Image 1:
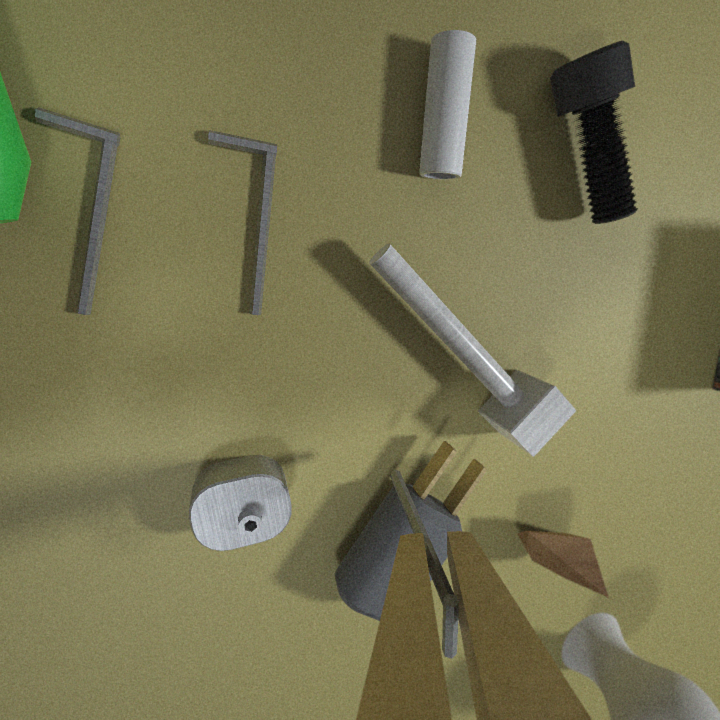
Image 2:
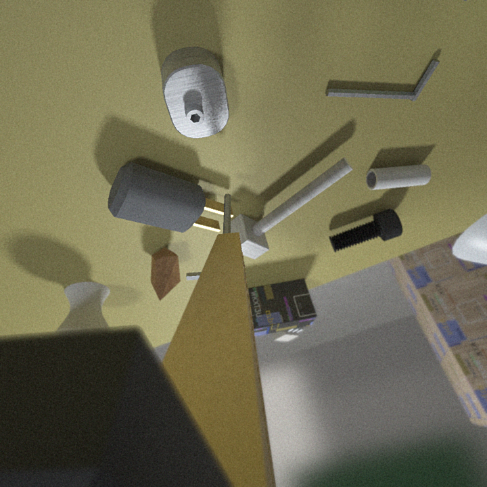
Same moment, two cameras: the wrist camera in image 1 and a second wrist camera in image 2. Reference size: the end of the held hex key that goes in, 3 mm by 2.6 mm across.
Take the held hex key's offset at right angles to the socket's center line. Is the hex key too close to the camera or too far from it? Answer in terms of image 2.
Too far
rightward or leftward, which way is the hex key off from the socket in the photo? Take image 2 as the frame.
rightward
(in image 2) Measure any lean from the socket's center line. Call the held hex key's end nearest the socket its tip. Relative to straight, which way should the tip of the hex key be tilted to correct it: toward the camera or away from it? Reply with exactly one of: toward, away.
toward
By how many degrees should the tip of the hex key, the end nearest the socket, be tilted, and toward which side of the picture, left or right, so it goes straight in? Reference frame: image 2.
10° to the left
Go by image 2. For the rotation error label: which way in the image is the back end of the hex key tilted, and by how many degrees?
Left, 10°
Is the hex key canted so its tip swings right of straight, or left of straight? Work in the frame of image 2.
Right
